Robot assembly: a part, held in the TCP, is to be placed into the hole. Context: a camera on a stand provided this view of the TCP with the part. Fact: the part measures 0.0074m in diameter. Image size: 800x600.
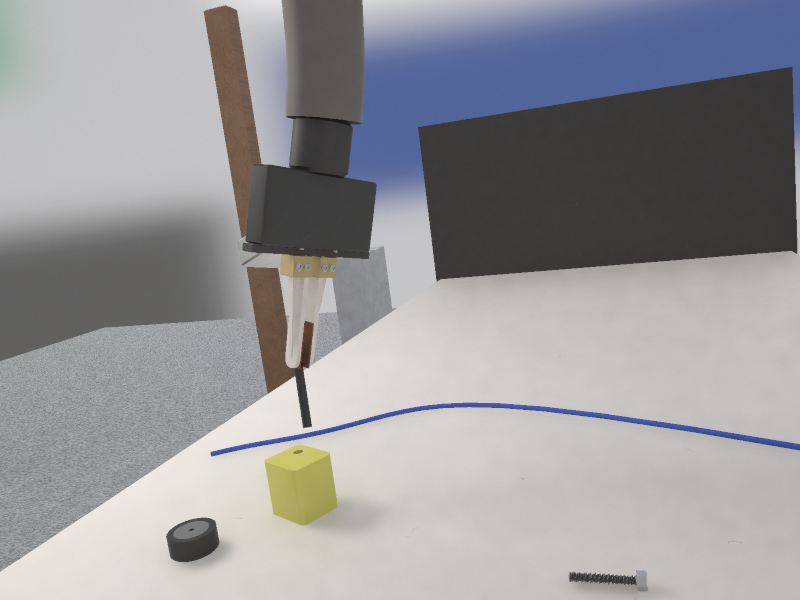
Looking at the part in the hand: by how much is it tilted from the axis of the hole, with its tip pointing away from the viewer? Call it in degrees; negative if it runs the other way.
-23
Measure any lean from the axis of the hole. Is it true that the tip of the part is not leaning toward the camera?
No
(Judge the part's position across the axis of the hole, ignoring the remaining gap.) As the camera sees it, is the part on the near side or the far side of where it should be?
the far side
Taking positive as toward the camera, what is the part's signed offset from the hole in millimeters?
-6.1 mm
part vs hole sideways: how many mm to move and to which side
10.3 mm, left
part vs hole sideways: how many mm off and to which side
10.3 mm, right
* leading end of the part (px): (307, 427)
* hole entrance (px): (298, 451)
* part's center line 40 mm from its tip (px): (300, 378)
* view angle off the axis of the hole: 69°
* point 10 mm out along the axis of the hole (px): (296, 440)
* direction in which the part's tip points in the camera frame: [0.18, 0.96, -0.23]
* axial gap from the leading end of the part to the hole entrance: 16.3 mm
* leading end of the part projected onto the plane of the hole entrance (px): (310, 446)
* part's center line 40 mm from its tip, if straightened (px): (299, 379)
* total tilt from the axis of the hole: 23°
